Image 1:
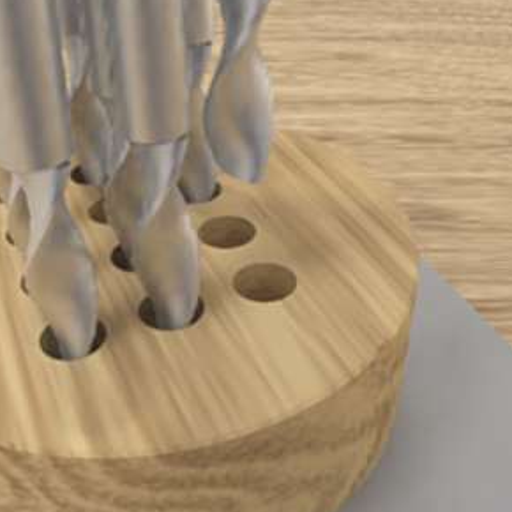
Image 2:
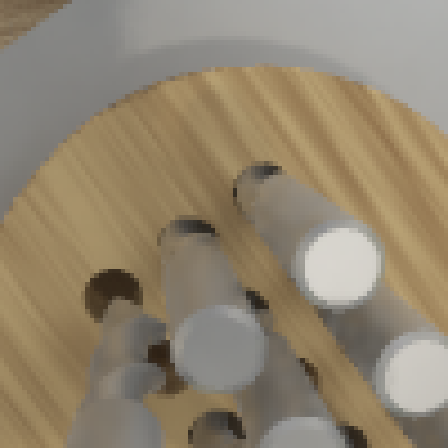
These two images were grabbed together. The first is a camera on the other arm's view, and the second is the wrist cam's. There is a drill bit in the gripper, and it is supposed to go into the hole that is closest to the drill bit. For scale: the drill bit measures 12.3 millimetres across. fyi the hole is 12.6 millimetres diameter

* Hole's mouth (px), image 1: [264, 281]
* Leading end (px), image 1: [237, 168]
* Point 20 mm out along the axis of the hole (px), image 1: [264, 193]
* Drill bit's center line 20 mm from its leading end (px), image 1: [239, 61]
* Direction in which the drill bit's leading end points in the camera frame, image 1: [-0.03, 0.78, 0.63]
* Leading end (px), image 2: [135, 322]
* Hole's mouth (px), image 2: [113, 297]
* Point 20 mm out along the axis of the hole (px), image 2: [111, 318]
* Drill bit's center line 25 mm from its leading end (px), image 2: [130, 356]
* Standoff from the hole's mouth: 24.7 mm
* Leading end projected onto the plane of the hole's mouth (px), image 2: [135, 296]
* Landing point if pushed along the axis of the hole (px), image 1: [240, 280]
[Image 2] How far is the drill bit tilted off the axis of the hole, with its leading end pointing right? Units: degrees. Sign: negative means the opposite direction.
2
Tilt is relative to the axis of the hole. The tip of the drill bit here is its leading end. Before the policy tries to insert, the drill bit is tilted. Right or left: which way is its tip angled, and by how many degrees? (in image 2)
Right, 2 degrees
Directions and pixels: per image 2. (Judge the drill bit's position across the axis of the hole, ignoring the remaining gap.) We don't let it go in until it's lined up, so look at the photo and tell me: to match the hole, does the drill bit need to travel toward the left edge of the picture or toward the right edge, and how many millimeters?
Toward the left edge, 4.7 mm
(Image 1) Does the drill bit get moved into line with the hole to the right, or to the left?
right
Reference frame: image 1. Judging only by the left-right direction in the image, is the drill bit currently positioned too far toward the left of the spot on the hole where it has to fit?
Yes
